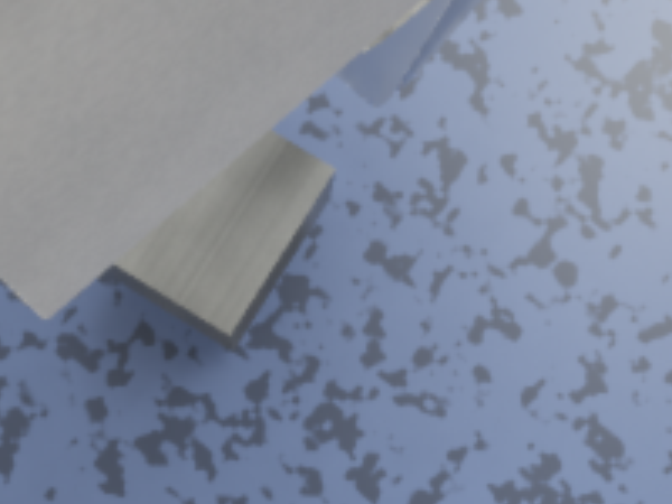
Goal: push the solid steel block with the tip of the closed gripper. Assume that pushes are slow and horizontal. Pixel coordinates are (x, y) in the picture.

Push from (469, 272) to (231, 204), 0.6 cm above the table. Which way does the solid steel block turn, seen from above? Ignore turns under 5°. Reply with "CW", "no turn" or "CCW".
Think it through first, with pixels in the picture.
In the picture, it goes mostly left.
The center of mass is at (223, 227). Projected to the push's height, it's at (223, 232).
The push's line passes above the center of mass.
Pushing left, above the center of mass, turns it counterclockwise.
Answer: CCW
